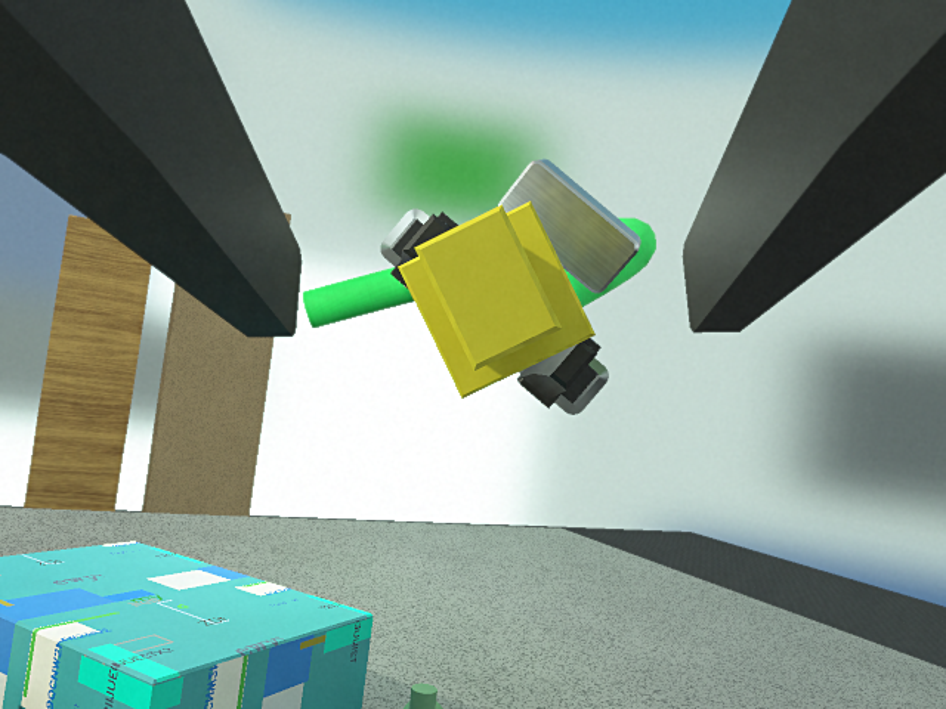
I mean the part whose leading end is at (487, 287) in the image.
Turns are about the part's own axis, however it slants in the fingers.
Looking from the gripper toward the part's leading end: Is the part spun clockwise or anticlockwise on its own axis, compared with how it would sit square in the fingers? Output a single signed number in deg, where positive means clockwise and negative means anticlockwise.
-24
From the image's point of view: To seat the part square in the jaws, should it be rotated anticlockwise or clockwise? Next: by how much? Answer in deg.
Anticlockwise, 24 degrees
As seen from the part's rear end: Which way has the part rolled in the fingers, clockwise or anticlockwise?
Anticlockwise
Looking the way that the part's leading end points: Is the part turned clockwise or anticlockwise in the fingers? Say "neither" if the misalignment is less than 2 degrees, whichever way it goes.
Anticlockwise
